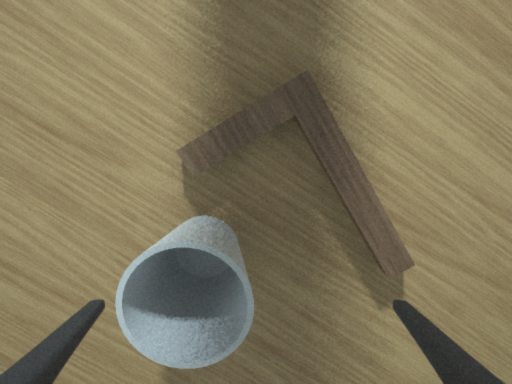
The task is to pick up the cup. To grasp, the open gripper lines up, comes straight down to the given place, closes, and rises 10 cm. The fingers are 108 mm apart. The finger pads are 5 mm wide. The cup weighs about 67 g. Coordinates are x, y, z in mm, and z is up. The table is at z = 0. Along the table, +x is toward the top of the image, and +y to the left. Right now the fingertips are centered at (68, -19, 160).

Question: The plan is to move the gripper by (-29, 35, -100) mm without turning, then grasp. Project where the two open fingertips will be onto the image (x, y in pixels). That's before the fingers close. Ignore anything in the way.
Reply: (110, 271) and (279, 271)

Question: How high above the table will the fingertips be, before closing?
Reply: 60 mm

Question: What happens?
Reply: It's held firmly, and lifts cleanly.

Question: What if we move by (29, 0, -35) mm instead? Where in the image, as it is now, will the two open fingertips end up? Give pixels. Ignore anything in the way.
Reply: (128, 207) and (369, 208)

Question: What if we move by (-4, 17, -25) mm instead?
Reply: (87, 285) and (332, 286)

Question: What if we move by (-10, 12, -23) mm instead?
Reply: (97, 299) and (345, 300)

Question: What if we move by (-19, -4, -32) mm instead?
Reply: (142, 309) and (374, 309)
